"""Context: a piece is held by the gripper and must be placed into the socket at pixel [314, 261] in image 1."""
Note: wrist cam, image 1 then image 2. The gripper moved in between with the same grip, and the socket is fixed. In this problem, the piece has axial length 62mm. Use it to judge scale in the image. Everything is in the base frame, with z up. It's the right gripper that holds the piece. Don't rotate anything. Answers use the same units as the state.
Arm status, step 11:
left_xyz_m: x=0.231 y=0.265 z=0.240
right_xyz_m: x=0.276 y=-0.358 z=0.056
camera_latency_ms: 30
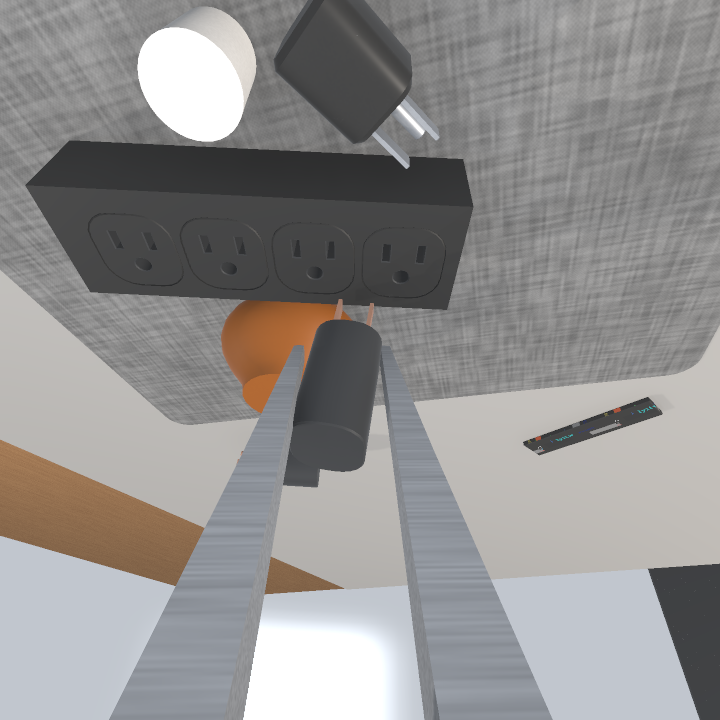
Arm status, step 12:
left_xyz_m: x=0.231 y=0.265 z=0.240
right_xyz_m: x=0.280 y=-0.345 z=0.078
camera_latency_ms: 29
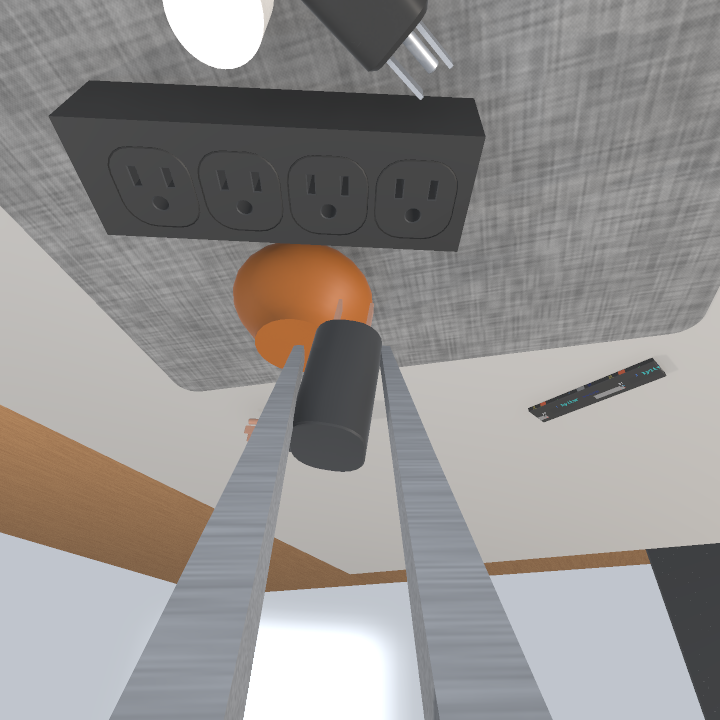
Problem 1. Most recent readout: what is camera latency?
29 ms
